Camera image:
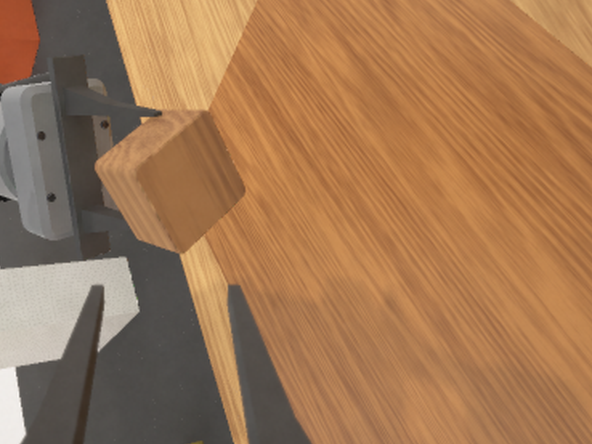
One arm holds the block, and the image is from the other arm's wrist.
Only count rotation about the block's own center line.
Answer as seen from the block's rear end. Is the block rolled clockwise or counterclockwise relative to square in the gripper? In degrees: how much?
25.3° clockwise
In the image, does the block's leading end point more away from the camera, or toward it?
toward
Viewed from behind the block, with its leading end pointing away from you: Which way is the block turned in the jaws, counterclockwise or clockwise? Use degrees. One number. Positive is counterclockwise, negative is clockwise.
-25.3
